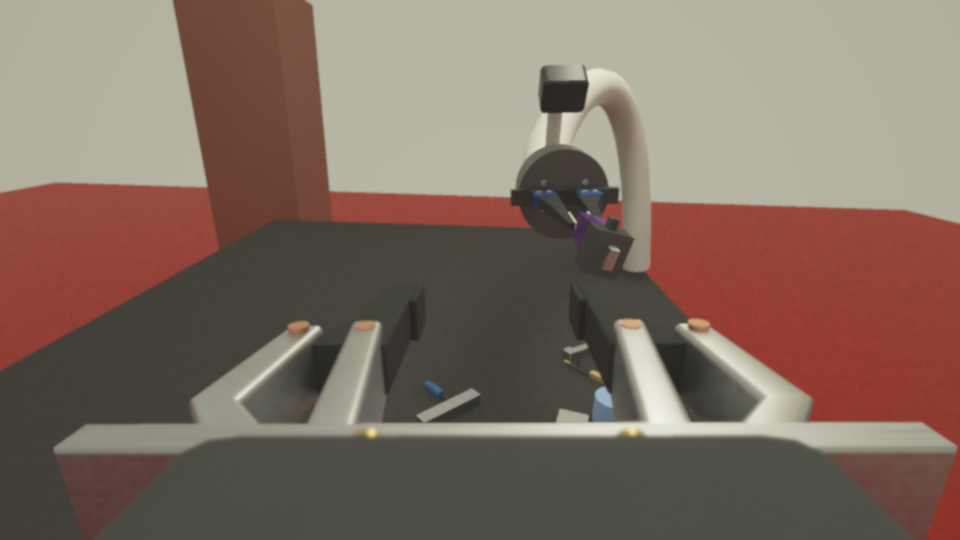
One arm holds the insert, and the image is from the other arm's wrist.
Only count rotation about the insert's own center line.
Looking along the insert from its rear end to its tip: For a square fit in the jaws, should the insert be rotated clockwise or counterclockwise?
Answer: clockwise
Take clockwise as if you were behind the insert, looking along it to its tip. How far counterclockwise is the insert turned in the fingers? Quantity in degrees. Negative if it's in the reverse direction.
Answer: 17
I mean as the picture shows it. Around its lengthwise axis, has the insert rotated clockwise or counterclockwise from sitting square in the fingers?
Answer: clockwise
